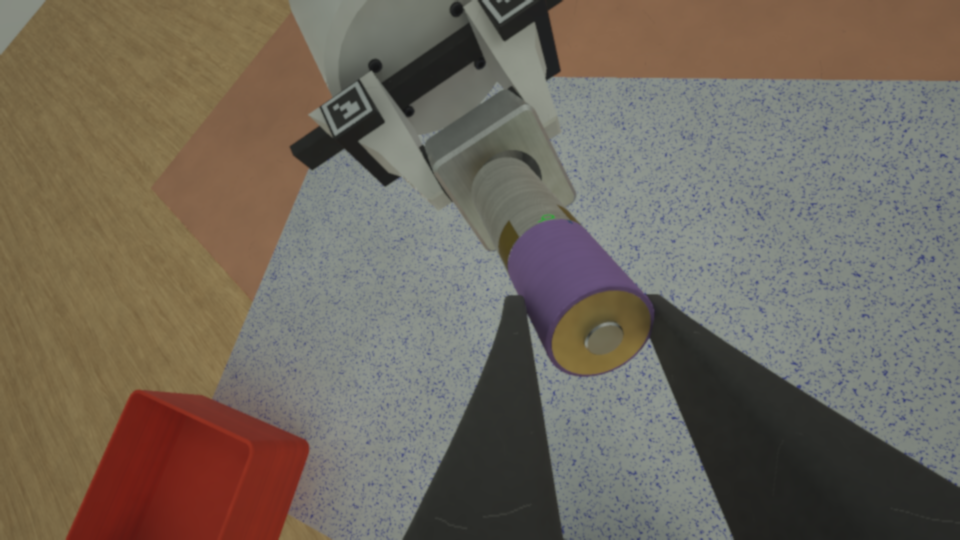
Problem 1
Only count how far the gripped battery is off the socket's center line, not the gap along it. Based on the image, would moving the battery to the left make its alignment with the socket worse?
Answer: Yes
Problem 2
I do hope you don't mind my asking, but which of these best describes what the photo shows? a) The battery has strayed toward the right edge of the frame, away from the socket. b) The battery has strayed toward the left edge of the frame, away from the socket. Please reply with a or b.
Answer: b
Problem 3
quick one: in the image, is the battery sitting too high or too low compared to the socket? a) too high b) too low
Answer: a
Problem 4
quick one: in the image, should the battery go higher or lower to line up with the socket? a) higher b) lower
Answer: b
